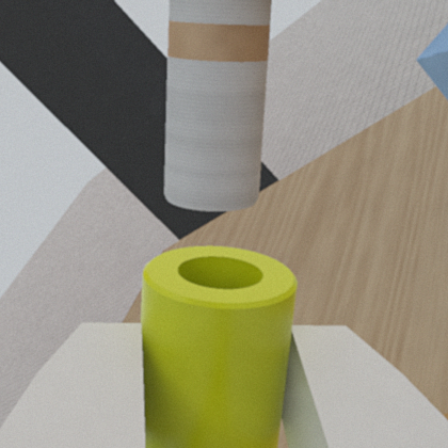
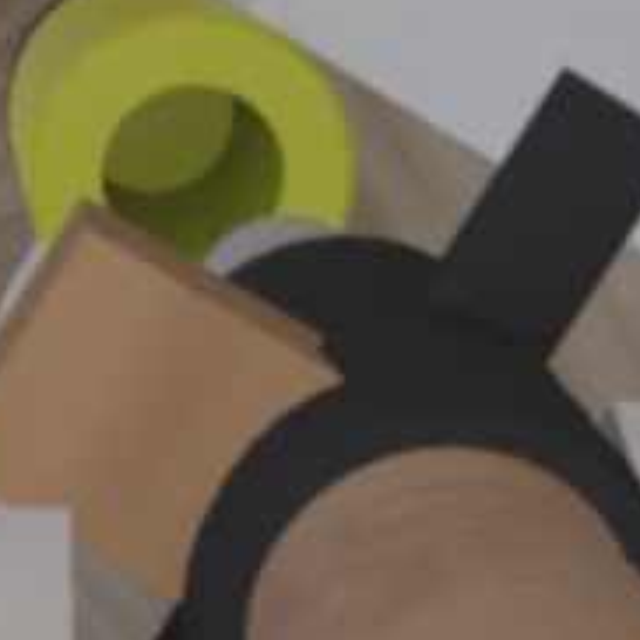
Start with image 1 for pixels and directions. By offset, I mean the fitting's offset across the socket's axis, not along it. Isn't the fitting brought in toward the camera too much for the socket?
Yes

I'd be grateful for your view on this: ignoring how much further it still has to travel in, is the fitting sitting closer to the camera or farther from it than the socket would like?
closer

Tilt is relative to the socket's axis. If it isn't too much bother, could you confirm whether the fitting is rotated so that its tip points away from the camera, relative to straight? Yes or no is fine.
No

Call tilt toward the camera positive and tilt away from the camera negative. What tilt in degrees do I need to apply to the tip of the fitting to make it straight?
-2°

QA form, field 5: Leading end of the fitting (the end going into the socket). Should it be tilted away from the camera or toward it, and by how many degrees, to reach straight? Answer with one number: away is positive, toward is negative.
2°

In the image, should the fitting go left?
No

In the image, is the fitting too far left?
Yes

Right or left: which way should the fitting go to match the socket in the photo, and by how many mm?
Right, 1 mm
